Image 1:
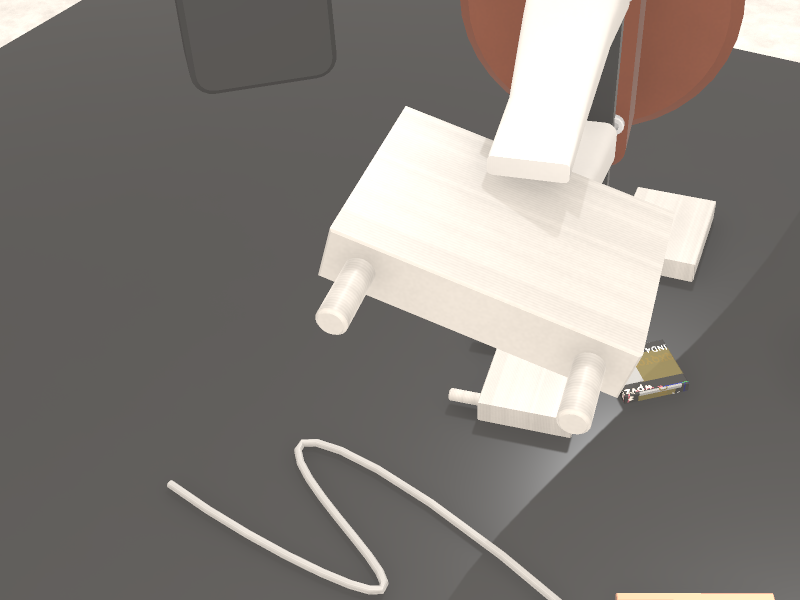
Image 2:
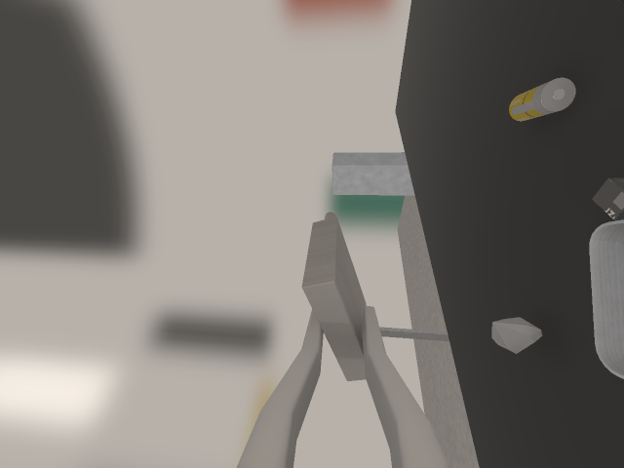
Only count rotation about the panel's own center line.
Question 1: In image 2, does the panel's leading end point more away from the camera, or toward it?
away
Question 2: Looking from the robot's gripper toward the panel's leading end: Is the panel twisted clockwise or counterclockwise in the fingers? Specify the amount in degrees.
17 deg counterclockwise
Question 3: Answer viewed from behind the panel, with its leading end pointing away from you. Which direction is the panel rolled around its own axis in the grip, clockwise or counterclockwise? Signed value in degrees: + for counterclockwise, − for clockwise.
17
